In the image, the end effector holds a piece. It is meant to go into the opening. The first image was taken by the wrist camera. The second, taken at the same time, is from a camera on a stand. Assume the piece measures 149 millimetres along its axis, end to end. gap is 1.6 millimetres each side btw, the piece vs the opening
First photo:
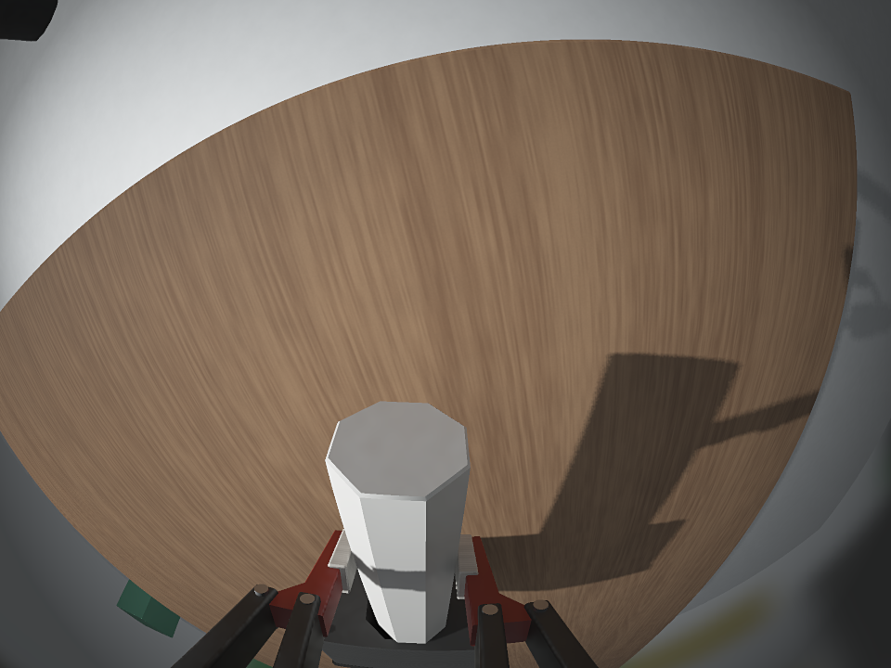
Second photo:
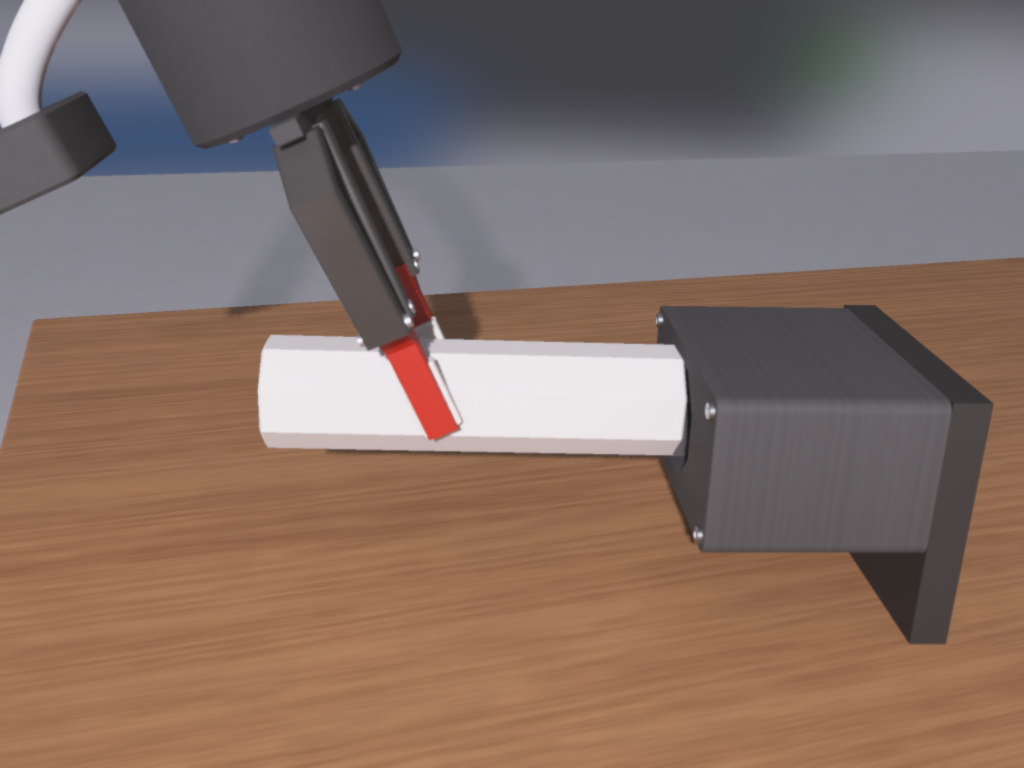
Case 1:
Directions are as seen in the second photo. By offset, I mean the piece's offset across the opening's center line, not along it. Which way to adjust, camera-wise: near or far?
Near.
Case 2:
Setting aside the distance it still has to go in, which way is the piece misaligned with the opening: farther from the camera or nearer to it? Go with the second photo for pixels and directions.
Farther
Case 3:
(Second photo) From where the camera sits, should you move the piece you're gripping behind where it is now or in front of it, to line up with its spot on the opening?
In front
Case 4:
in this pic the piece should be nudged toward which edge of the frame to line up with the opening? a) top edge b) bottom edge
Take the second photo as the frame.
b
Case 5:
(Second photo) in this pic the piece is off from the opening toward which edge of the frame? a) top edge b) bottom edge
a
